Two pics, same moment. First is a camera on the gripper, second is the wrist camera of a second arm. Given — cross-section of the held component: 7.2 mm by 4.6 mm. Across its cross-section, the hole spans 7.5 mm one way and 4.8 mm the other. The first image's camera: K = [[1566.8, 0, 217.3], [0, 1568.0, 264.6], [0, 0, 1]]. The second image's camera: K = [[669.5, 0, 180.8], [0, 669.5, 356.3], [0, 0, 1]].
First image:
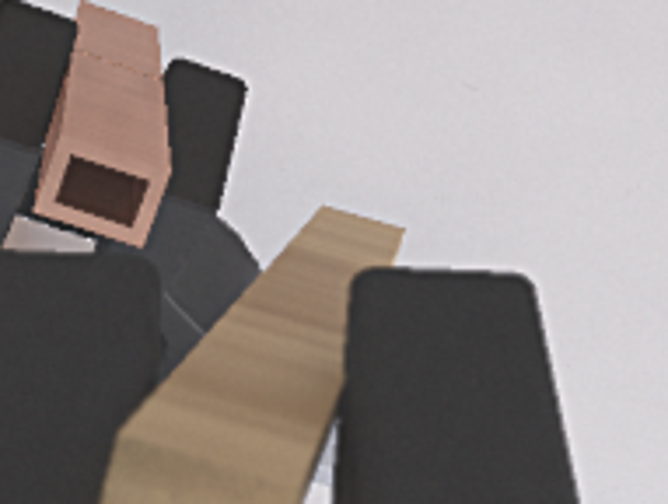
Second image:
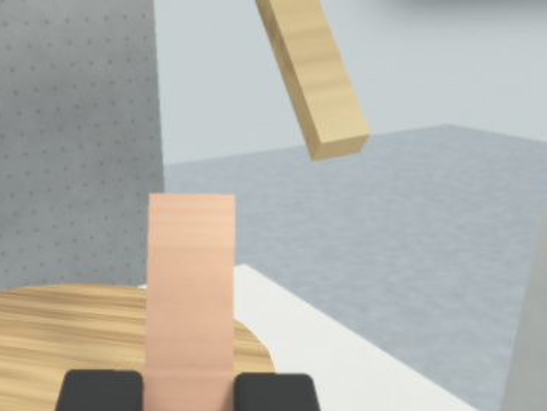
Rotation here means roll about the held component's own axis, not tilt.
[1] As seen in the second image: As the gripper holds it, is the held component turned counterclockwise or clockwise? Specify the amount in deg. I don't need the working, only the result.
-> 12° counterclockwise
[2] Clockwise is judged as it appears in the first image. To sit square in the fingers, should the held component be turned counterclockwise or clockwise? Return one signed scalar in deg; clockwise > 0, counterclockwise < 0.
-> -12
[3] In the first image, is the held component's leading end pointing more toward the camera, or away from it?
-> Away
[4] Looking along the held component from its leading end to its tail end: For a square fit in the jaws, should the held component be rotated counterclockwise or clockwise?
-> Clockwise
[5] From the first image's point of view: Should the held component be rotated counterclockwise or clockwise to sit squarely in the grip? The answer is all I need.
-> Counterclockwise
